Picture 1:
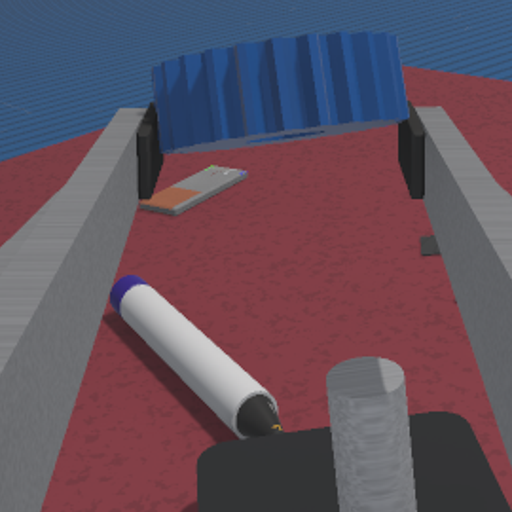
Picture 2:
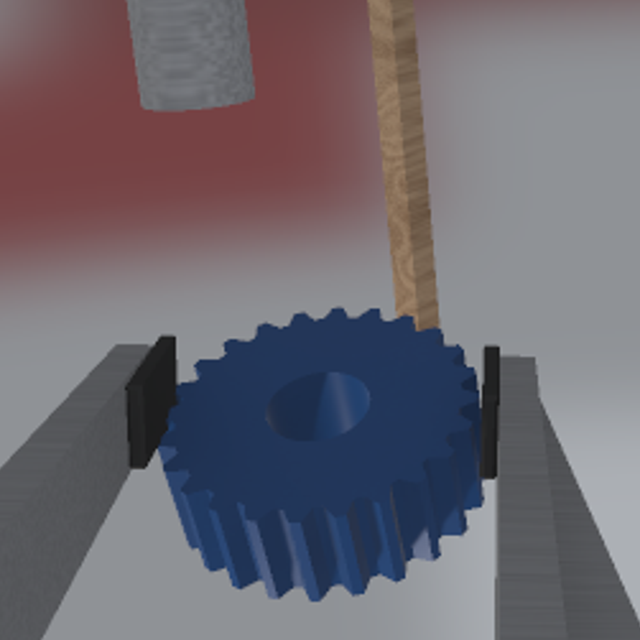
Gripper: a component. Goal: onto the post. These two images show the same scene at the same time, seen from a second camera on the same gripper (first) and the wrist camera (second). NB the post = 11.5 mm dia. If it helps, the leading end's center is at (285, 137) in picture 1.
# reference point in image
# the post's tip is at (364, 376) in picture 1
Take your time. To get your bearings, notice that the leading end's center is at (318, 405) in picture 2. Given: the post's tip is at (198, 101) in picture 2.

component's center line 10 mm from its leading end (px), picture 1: (276, 69)
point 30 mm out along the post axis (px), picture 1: (345, 182)
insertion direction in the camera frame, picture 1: [0.11, 0.98, 0.17]
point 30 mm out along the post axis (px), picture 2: (233, 375)
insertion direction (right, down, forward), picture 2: [-0.06, -0.95, -0.29]
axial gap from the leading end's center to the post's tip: 36.0 mm
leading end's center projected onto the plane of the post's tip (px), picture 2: (283, 89)
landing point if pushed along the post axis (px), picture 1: (309, 364)

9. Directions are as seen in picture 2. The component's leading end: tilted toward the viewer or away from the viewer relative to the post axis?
toward

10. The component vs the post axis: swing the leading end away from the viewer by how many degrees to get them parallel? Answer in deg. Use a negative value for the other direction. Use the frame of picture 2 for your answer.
20

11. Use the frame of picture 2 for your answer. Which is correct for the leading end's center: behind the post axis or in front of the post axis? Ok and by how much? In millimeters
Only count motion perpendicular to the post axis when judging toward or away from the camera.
3.5 mm behind

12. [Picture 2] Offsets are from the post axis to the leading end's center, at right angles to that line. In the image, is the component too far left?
No

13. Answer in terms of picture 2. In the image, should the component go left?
Yes

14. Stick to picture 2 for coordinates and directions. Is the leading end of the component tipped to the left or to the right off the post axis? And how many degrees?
6° left
